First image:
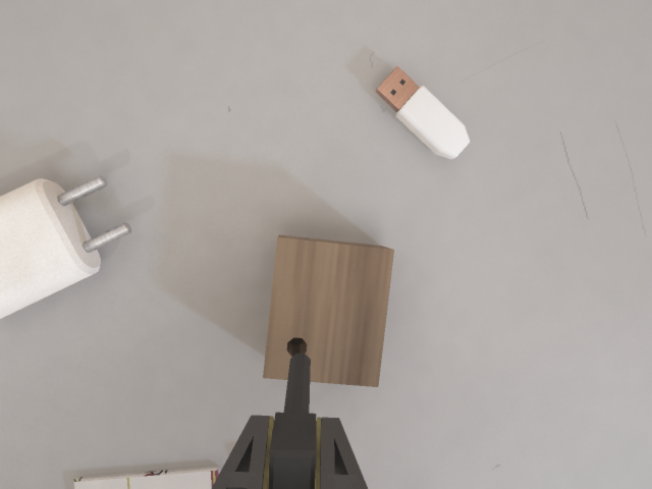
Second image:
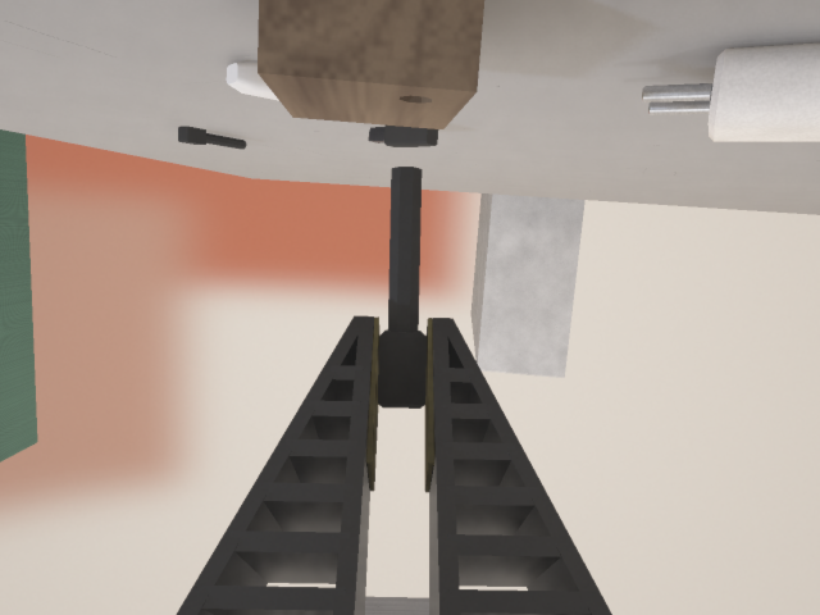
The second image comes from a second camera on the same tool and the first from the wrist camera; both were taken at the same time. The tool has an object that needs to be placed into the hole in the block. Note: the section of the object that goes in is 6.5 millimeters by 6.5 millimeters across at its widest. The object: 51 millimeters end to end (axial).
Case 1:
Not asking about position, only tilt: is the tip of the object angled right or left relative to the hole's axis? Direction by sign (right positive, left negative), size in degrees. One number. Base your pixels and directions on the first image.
3
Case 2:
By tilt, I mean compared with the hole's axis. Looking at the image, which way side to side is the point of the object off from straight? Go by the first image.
Right
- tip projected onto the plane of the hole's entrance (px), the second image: (411, 98)
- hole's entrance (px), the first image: (296, 347)
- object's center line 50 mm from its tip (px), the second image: (401, 402)
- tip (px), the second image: (406, 170)
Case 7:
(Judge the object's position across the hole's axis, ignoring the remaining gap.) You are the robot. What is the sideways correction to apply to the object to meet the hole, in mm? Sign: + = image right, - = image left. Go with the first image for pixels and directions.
-0.9 mm
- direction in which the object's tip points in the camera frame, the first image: [-0.02, -0.21, 0.98]
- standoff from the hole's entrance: 1.48 cm
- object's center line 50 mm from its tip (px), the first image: (292, 472)
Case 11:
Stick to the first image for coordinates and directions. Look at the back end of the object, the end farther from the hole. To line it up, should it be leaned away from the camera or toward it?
Toward it
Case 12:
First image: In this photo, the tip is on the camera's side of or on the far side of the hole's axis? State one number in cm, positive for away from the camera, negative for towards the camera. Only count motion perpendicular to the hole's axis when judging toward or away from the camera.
0.09
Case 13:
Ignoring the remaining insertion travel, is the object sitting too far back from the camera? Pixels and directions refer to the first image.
Yes.
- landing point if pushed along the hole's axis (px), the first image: (299, 349)
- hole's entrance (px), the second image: (415, 99)
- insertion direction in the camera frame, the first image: [-0.07, -0.06, 1.00]
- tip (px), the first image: (300, 363)
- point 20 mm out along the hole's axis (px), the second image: (409, 195)
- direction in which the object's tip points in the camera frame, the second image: [0.02, -1.00, -0.01]
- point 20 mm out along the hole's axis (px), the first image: (297, 365)
